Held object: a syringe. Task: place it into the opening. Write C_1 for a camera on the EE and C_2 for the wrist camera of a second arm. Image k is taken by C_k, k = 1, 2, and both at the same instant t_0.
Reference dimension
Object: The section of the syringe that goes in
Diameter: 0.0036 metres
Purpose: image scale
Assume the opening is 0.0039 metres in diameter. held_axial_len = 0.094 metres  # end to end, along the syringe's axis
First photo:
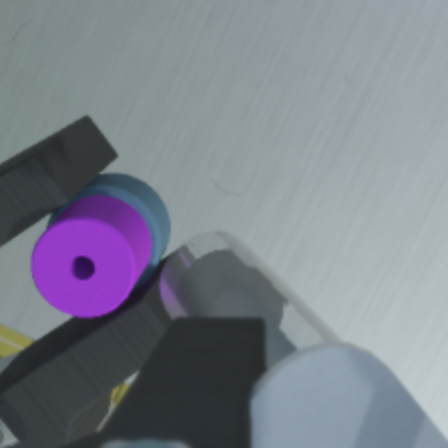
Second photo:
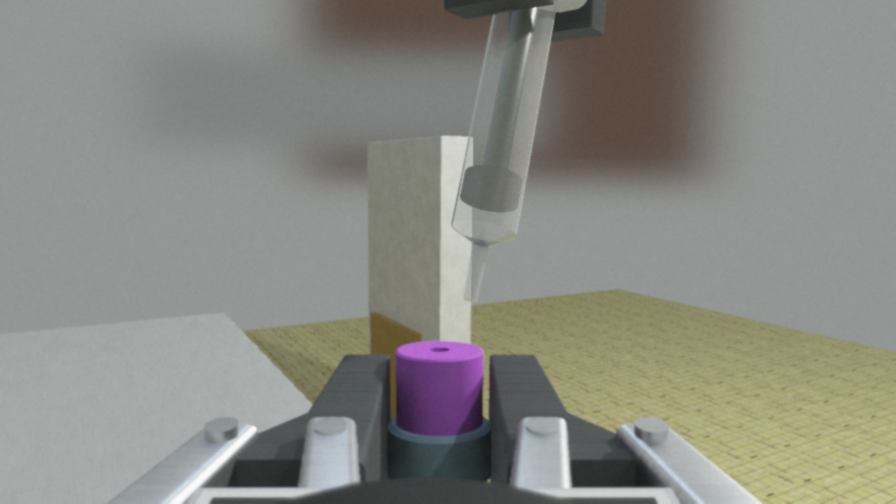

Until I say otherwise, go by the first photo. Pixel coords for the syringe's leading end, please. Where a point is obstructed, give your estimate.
x=189, y=252
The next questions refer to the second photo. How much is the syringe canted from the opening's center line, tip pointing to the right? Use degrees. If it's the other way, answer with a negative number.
-11
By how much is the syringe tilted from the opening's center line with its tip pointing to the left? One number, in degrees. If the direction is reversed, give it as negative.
+11
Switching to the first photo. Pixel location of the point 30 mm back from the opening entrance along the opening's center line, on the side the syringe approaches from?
x=27, y=337
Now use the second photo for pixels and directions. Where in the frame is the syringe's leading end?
x=470, y=300
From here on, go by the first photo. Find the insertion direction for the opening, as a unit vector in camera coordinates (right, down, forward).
[0.03, -0.19, 0.98]
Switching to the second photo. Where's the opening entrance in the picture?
x=439, y=349
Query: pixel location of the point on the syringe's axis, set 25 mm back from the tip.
x=490, y=190
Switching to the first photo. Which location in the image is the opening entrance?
x=82, y=268
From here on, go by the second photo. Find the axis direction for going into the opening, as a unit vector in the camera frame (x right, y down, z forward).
[0.00, 1.00, 0.07]
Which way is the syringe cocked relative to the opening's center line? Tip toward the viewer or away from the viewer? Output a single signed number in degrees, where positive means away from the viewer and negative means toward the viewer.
-18
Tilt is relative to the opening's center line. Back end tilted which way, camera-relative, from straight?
Away from the camera.
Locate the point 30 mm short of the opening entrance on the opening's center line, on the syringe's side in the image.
x=439, y=186
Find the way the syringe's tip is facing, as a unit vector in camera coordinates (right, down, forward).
[-0.19, 0.95, -0.24]
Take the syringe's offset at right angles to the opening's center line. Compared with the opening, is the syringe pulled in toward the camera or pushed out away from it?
Pushed out
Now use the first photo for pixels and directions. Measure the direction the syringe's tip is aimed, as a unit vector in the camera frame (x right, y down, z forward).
[-0.33, -0.16, 0.93]
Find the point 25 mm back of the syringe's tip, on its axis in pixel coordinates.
x=228, y=303
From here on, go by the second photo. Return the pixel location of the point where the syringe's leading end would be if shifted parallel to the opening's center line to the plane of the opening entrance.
x=470, y=331
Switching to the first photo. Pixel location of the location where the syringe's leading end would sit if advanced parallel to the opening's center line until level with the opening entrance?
x=196, y=239
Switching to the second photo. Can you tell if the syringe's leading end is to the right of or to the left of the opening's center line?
right
